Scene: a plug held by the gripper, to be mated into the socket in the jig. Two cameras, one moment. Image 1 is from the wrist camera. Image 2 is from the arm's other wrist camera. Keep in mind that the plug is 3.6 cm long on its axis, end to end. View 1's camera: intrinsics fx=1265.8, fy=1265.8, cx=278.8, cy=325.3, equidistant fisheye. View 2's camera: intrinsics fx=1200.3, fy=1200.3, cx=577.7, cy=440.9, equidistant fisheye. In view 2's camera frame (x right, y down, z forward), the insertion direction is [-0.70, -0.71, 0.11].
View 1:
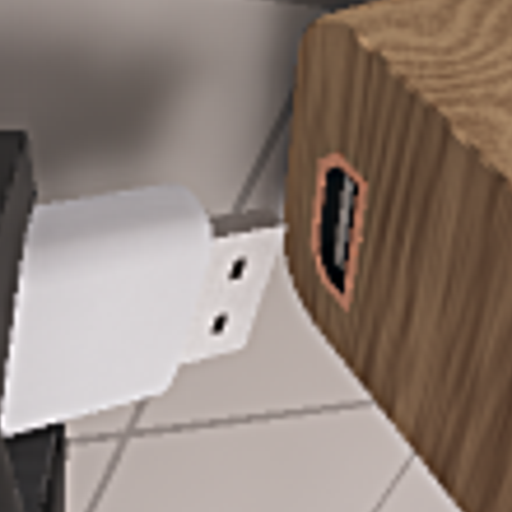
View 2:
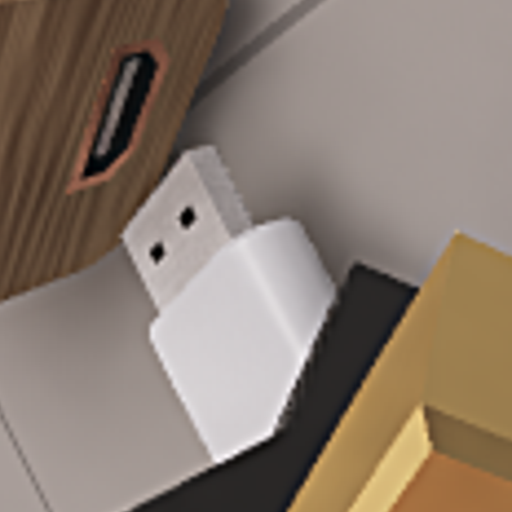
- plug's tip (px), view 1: (252, 272)
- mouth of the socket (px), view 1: (336, 226)
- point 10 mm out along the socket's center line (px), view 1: (242, 262)
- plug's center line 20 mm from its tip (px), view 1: (57, 316)
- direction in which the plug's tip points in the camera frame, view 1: [0.77, -0.20, 0.61]
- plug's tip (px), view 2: (171, 187)
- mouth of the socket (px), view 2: (121, 114)
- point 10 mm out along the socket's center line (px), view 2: (185, 184)
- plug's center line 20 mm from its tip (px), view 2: (277, 390)
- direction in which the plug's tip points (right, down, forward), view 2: [-0.49, -0.87, -0.02]
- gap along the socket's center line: 9.8 mm
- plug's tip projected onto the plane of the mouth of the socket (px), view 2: (108, 117)
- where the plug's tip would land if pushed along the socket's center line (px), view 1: (344, 236)
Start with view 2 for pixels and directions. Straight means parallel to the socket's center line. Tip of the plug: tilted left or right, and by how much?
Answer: Right by 14.4°
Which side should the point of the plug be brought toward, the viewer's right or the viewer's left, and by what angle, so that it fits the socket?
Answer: The viewer's left, 14.4°
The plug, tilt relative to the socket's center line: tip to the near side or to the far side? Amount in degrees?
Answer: near side, 9.1°
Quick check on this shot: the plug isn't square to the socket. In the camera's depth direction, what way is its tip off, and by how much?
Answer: Toward the camera, 9.1°
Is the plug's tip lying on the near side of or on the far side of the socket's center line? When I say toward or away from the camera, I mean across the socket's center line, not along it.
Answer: near side
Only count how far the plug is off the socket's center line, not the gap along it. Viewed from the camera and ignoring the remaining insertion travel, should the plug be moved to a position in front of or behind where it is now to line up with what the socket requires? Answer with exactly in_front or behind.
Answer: behind
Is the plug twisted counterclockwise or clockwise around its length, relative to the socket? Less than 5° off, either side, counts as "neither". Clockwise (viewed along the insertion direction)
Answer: neither
